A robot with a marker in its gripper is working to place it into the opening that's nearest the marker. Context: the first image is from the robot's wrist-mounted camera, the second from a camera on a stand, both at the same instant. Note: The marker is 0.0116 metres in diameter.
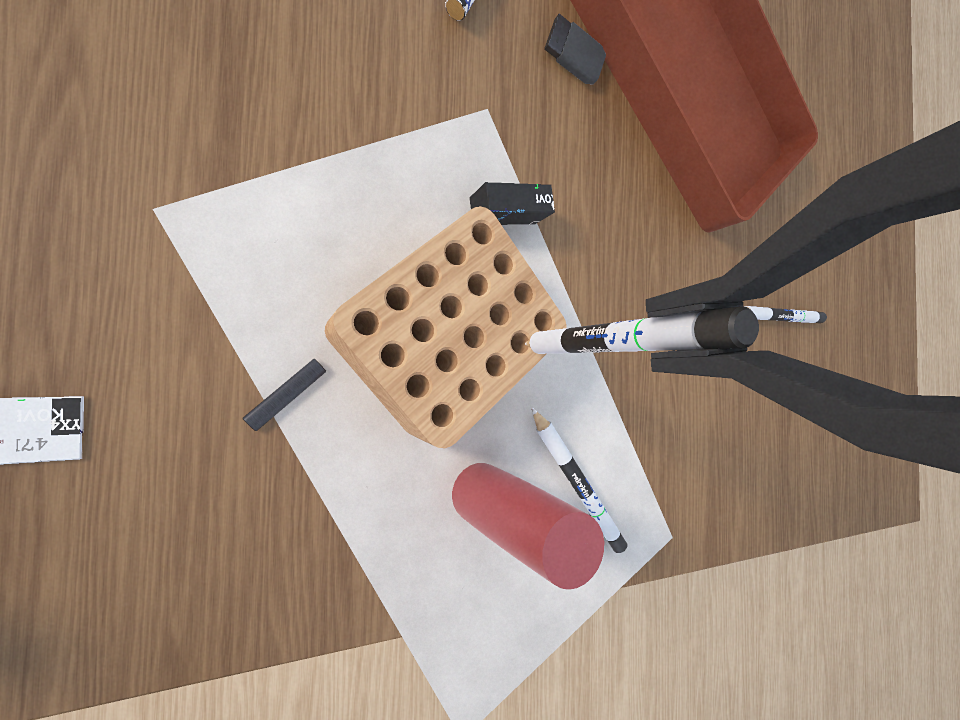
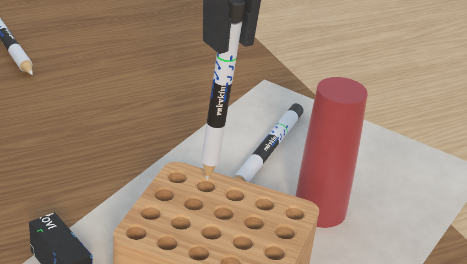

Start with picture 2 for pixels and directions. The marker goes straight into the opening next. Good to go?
No. Swing the marker's rear end 3° left, pivoting on its leading end. Move the marker 1 mm closer to the camera. Then push it straight in.
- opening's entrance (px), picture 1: [521, 342]
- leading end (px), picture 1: [525, 343]
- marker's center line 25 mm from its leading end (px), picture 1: [548, 342]
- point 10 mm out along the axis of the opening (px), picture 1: [530, 341]
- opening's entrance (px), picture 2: [206, 185]
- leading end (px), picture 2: [207, 179]
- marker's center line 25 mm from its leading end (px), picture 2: [211, 149]
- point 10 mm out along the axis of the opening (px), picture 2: [207, 172]
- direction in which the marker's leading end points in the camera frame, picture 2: [-0.14, 0.80, 0.59]
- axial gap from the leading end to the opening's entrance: 4 mm
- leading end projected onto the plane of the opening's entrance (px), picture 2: [206, 184]
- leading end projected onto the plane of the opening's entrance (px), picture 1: [522, 344]

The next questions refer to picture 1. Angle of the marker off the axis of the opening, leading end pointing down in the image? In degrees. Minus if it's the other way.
-1

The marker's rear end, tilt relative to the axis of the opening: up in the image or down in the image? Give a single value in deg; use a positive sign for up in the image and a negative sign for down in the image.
-1
